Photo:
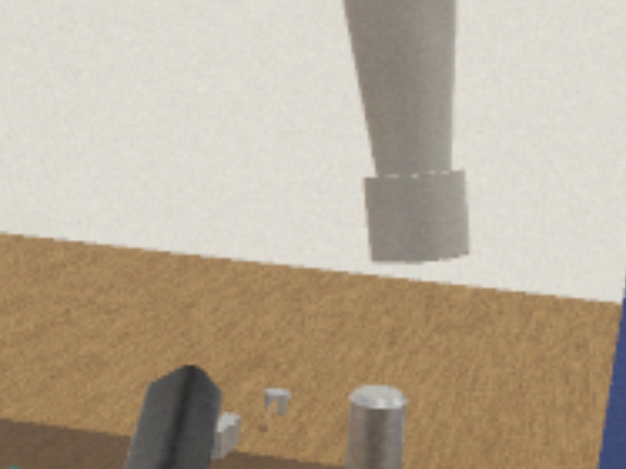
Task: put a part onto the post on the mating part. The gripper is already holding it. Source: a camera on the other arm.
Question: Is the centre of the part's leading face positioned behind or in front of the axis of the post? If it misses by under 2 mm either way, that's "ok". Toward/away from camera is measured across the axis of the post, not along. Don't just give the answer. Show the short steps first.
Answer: Bottom at (420, 256), post at (379, 391)
Gap along the axis ≈ 26.7 mm
Pushed straight on, it lands at (410, 375)
Its miss has a component of 19.0 px away from the viewer
Scale that way ≈ 1.49 px/mm
Offset = 19.0 / 1.49 = 12.8 mm
So: Behind
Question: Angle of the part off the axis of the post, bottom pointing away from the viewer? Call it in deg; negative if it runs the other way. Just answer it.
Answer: -5
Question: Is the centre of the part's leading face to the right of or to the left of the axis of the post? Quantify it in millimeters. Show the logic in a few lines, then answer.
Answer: Bottom at (420, 256), post at (379, 391)
Gap along the axis ≈ 26.7 mm
Pushed straight on, it lands at (410, 375)
Its miss has a component of 29.8 px to the right
Scale that way ≈ 4.64 px/mm
Offset = 29.8 / 4.64 = 6.4 mm
So: 6.4 mm right
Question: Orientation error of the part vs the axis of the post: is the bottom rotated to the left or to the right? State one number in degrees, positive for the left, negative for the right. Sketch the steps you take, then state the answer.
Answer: Bottom at (420, 256)
30 mm back along its center line: (408, 109)
If it were straight, that would be at (432, 110)
The difference has a component of 23.9 px to the left
At about 4.9 px/mm, that's 23.9 / 4.9 = 4.9 mm
Its top leans asin(4.9 / 30) = 9° that way, so its bottom points to the right
So: -9
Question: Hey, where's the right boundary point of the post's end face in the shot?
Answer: (400, 393)
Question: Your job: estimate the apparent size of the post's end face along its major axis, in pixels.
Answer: 43
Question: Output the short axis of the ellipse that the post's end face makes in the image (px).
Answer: 14
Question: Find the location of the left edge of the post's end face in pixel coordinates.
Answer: (357, 390)
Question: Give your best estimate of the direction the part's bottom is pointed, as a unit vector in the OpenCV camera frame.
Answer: [0.09, 0.96, 0.26]
